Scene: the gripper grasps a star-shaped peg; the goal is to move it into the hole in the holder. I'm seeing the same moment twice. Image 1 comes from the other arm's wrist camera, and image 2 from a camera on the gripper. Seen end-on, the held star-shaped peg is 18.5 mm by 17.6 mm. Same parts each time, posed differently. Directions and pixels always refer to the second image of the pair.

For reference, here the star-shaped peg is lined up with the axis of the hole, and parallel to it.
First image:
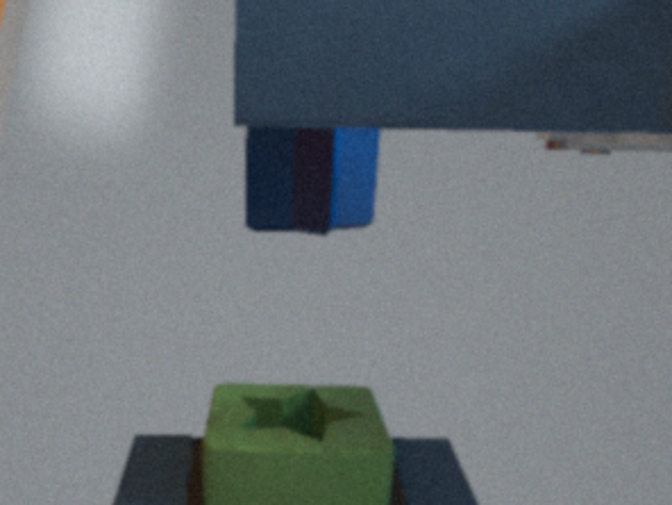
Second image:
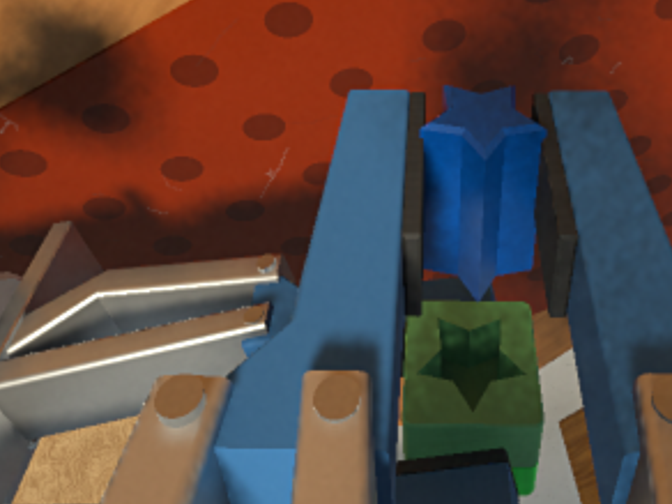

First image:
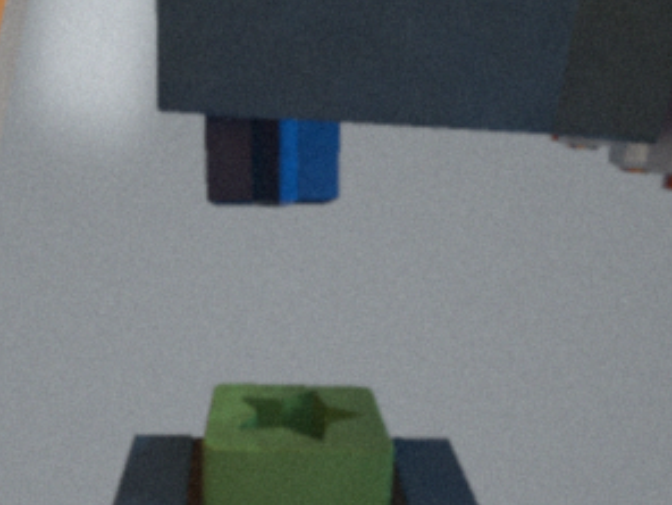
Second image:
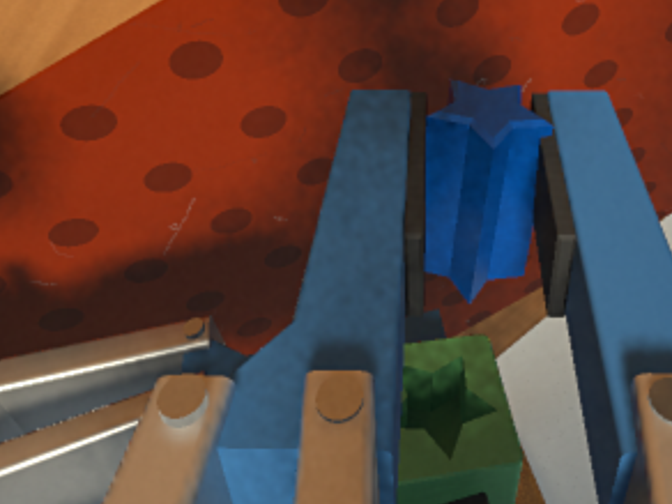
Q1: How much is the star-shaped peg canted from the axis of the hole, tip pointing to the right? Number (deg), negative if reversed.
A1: -2

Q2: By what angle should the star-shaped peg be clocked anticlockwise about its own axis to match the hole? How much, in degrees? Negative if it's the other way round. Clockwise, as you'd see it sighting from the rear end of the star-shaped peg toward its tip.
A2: 11

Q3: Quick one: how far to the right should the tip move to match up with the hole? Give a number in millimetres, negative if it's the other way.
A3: -3

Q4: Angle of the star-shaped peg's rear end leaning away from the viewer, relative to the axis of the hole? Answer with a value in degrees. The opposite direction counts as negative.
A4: 3
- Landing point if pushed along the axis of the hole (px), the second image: (456, 376)

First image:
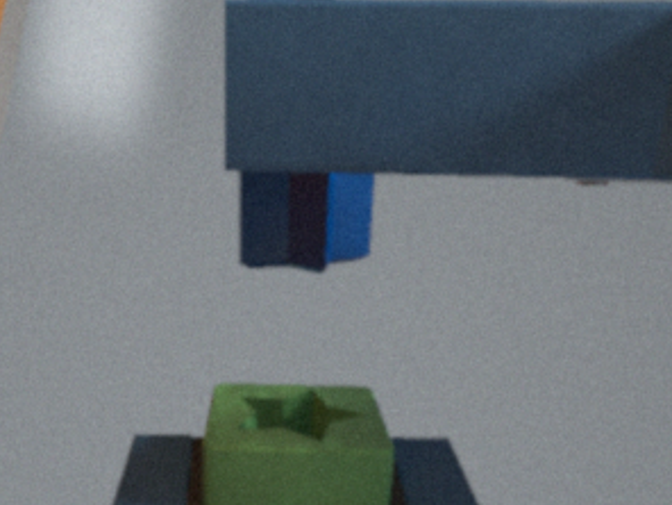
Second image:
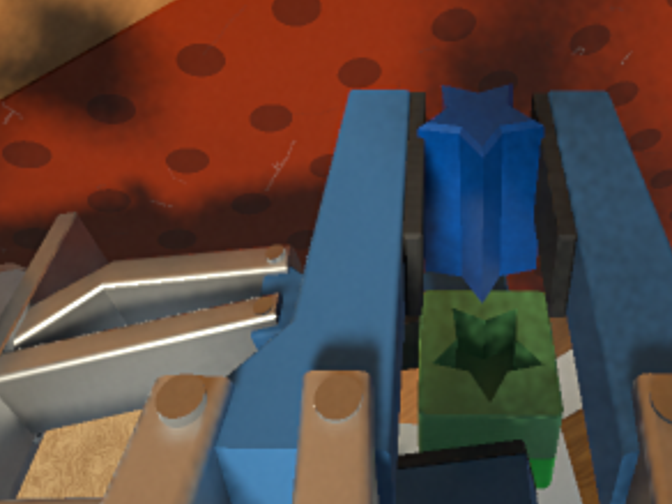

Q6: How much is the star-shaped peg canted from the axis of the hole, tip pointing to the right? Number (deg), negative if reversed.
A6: 2

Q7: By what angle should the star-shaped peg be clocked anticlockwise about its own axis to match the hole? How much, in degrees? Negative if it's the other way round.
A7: 0

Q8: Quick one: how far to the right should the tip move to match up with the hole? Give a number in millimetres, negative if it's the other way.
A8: 2

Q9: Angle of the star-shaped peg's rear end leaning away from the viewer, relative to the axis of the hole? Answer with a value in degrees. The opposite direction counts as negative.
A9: 1
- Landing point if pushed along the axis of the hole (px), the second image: (475, 345)

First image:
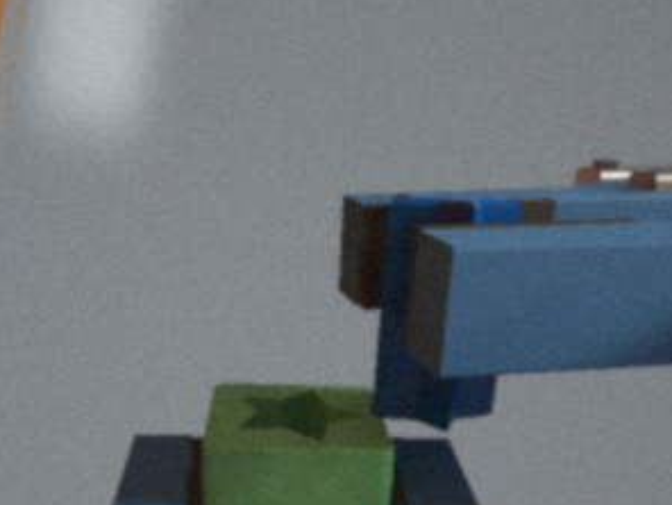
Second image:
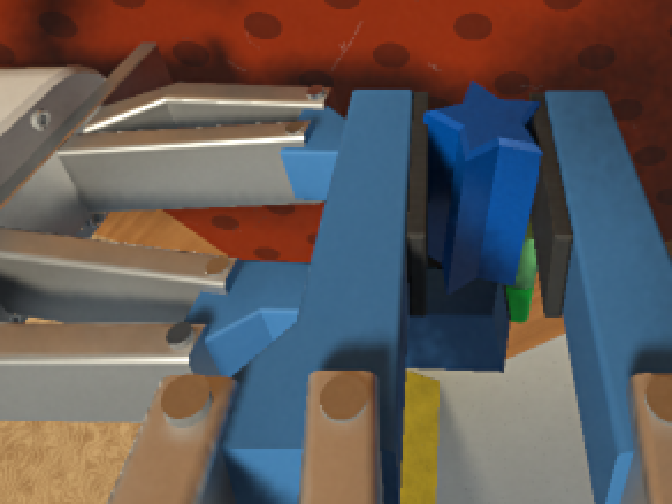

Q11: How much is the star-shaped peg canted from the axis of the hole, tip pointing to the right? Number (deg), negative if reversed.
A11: -2

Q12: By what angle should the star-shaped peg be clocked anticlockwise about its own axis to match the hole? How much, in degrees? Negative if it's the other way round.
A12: 11

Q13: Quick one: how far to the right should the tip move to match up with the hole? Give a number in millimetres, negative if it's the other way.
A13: 1

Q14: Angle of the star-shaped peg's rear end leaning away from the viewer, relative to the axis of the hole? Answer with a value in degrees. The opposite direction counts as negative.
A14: -1
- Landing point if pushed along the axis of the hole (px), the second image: (467, 256)

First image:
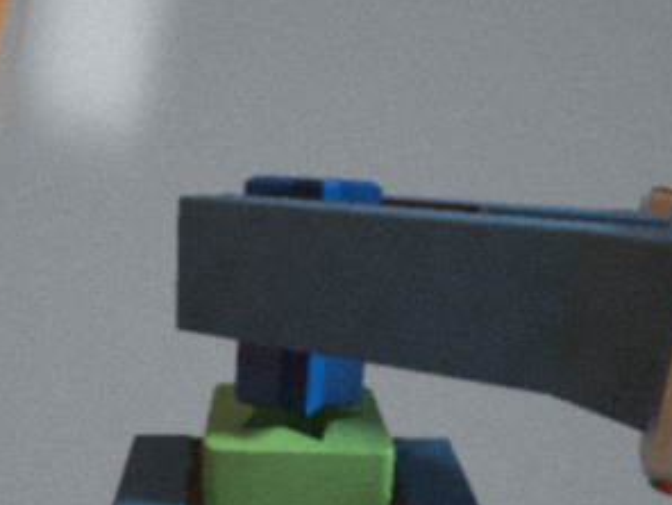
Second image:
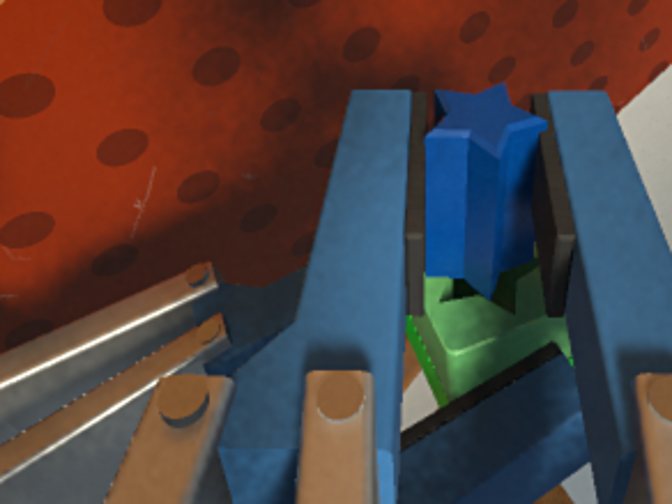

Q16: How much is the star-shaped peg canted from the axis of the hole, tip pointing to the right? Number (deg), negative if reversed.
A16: -3

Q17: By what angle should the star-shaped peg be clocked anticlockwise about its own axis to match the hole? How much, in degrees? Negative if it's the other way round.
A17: 12

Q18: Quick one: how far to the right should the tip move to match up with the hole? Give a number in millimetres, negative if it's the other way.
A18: 2

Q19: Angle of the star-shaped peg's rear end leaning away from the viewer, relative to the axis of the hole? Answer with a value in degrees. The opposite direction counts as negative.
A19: -1
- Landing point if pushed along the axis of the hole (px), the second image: (475, 269)
